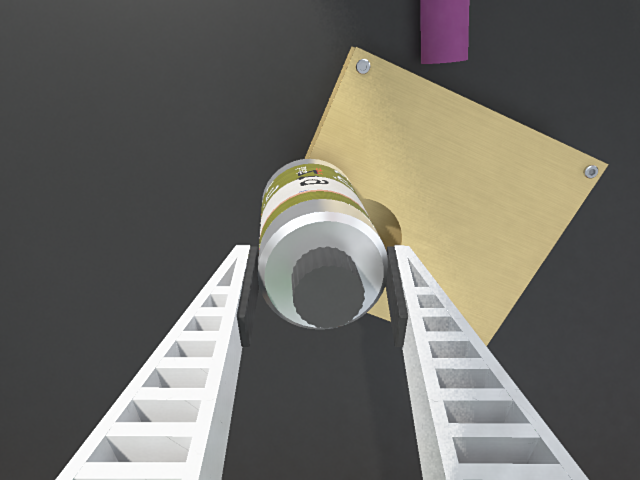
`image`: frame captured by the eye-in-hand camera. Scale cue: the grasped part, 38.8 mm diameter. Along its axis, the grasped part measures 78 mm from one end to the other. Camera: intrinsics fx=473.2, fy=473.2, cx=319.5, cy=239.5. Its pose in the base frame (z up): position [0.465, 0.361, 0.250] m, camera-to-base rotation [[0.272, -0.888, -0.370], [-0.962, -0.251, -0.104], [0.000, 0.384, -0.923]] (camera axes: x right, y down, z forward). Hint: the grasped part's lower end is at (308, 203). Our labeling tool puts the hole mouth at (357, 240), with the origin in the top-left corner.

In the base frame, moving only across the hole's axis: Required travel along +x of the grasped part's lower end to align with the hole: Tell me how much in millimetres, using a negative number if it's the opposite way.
-13.8
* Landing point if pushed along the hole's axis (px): (309, 196)
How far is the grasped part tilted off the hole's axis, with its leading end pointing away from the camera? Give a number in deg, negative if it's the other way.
-1
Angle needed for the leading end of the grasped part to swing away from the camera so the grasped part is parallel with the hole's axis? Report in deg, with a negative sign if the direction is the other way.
1
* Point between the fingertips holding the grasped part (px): (322, 261)
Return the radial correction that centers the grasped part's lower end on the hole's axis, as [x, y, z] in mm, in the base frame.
[-13.8, -26.7, 0.0]
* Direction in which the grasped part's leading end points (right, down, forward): [-0.09, -0.39, 0.91]
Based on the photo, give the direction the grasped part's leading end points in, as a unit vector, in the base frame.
[-0.01, 0.09, -1.00]
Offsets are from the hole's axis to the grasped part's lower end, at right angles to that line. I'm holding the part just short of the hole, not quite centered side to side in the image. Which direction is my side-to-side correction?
Rightward.
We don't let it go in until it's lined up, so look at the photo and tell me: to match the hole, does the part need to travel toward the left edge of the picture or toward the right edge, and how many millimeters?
Toward the right edge, 20.1 mm
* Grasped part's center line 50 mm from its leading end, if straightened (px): (305, 252)
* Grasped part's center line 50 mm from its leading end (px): (319, 253)
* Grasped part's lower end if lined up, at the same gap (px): (359, 248)
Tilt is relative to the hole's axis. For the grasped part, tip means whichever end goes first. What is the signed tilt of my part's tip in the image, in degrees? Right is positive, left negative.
-5°
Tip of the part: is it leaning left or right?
Left.
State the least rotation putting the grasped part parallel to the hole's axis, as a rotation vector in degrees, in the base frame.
[-5, -1, 0]
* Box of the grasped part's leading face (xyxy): [267, 162, 349, 241]
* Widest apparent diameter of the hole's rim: 88 px
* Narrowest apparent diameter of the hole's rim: 80 px
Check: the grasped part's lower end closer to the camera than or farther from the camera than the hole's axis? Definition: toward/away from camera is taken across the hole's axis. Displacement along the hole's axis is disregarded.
Closer
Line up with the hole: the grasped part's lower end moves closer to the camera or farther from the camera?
Farther
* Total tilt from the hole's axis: 5°
